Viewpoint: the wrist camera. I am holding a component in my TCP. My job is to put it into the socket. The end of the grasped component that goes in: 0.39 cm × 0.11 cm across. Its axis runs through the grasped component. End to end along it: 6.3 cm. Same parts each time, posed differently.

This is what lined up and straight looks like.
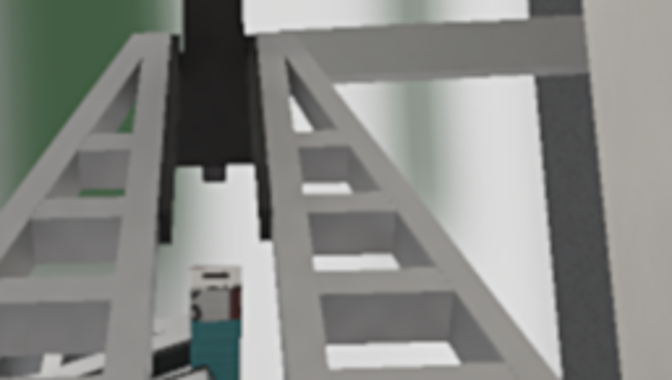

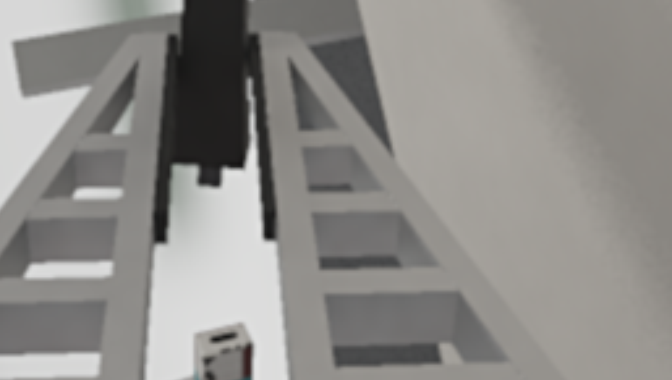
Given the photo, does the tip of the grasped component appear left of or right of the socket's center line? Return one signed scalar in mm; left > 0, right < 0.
1.9
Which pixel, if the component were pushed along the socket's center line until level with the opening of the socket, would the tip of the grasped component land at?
[211, 312]

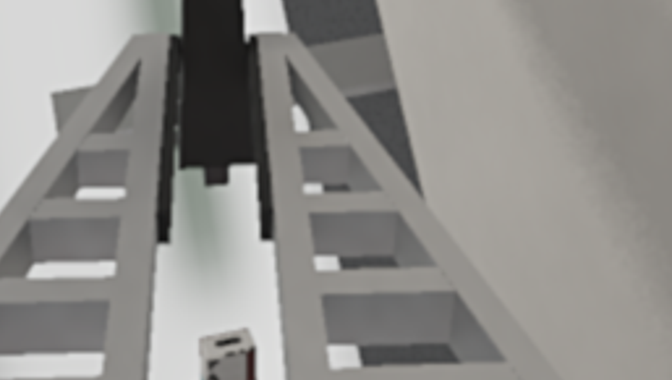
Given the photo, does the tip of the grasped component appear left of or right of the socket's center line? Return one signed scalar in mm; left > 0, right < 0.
1.2
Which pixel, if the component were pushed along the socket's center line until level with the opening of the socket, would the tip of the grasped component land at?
[220, 333]

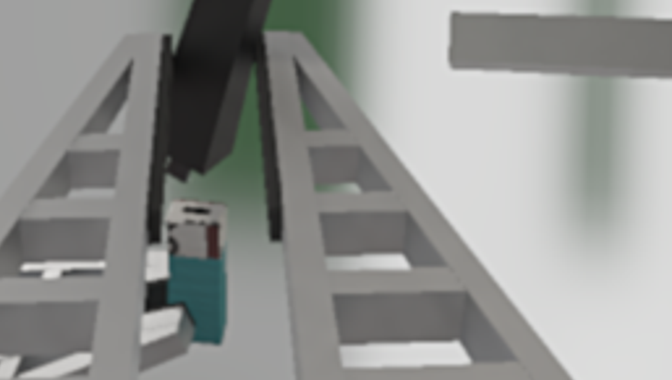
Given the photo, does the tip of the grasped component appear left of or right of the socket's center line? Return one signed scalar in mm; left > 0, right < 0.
2.8
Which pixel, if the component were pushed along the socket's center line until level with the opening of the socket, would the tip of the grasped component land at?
[177, 206]

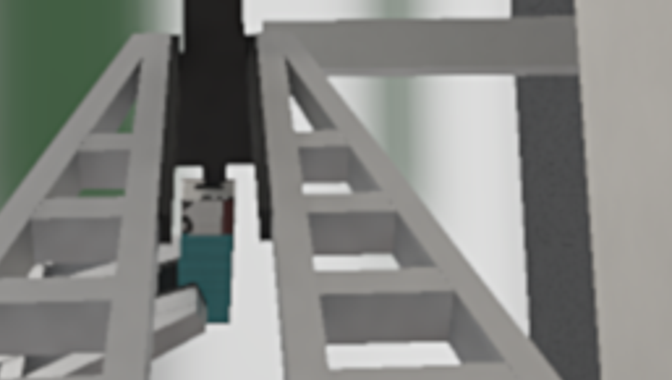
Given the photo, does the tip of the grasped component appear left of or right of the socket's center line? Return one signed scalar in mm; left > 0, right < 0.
-0.8
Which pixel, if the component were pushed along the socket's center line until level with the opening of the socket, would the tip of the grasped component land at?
[214, 182]

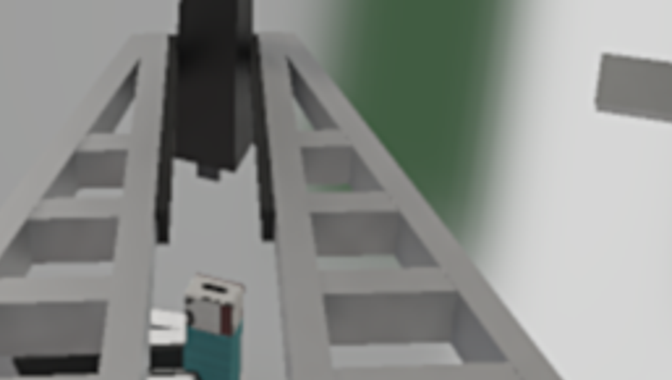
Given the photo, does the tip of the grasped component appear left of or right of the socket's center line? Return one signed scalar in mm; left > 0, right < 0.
1.2
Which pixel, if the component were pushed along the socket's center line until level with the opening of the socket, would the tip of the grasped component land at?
[207, 286]

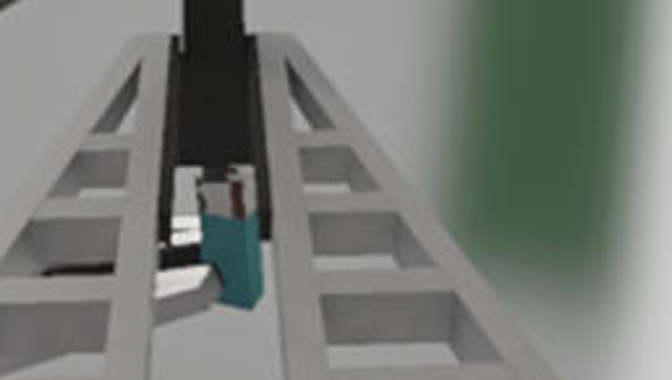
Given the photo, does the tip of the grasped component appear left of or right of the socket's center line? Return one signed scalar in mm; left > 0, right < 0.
1.7
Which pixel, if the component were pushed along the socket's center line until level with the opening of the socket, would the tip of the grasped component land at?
[215, 182]

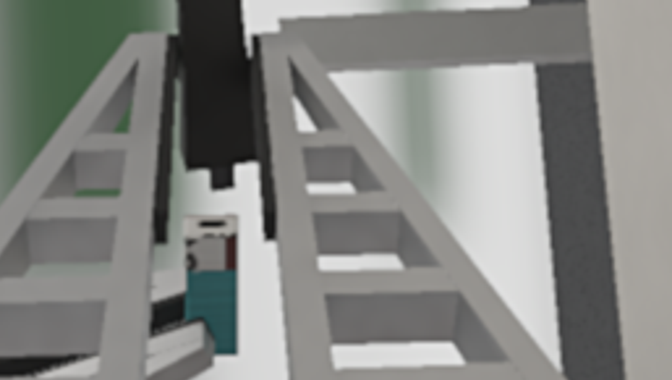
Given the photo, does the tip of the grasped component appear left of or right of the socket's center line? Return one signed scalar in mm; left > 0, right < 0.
-1.7
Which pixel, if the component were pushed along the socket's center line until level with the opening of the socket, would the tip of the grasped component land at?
[223, 231]
